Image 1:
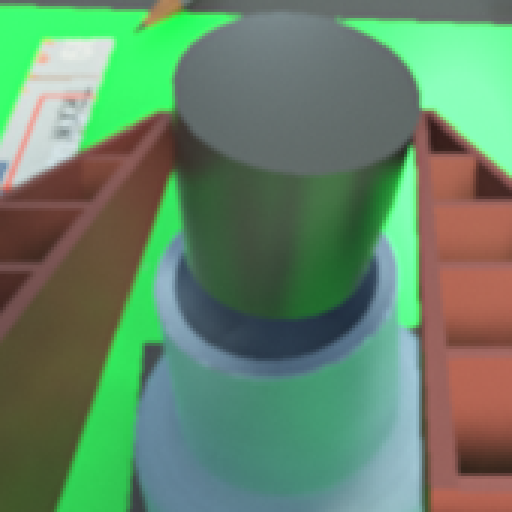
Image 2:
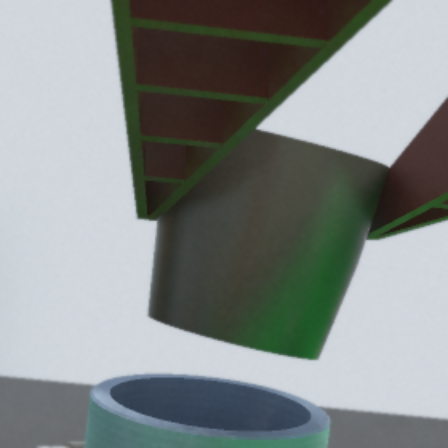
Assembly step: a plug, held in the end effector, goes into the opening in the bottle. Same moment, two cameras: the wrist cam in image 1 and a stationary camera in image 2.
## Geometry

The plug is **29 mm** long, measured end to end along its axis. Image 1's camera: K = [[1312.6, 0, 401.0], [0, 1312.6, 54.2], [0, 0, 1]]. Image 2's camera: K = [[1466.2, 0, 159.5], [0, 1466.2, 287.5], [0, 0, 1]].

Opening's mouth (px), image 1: [276, 275]
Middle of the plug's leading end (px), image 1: [277, 247]
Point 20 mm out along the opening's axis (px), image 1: [267, 181]
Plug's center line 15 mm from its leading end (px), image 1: [288, 167]
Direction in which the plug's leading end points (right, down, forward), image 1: [-0.15, 0.78, 0.60]
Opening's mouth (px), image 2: [210, 402]
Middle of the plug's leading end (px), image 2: [233, 336]
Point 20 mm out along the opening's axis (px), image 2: [226, 269]
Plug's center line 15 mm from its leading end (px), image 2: [258, 234]
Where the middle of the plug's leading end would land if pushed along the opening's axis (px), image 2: [224, 410]
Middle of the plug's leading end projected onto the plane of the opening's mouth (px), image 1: [282, 297]

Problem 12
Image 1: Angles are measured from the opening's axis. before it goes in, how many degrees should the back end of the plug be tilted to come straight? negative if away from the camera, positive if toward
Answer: +2.9°

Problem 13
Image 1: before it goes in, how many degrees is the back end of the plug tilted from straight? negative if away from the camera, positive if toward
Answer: -2.9°

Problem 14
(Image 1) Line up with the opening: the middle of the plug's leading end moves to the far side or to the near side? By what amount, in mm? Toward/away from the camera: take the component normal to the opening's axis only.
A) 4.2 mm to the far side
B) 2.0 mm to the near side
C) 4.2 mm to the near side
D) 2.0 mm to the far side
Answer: A

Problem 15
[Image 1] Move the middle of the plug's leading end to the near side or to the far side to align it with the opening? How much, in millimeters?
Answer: 4.2 mm to the far side

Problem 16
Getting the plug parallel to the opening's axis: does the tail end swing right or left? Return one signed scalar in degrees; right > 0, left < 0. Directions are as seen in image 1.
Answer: -9.0
